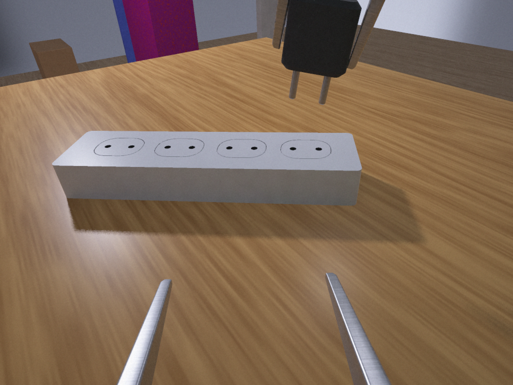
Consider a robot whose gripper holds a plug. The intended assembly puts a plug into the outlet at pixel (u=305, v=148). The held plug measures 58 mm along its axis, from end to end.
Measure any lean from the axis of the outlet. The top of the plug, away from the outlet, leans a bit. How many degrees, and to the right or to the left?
8° to the right
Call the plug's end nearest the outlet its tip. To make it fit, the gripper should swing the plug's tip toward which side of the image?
Right
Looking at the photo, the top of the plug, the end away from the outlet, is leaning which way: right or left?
right
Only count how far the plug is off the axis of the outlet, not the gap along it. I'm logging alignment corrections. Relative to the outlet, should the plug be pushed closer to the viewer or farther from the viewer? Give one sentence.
It should be pushed farther from the viewer.
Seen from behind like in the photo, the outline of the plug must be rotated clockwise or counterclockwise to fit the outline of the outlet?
counterclockwise
